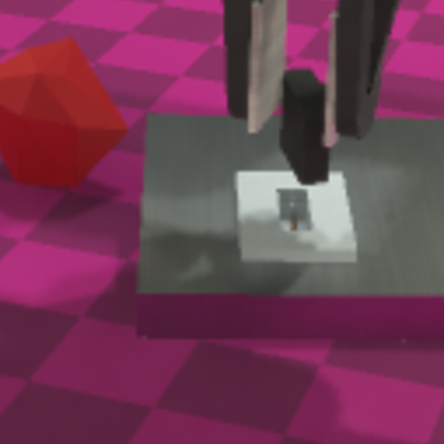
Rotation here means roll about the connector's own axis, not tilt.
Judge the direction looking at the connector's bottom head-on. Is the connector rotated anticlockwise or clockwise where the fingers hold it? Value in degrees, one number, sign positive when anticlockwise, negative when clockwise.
-31

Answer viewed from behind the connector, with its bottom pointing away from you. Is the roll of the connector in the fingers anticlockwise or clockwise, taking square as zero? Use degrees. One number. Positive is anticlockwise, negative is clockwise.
+31
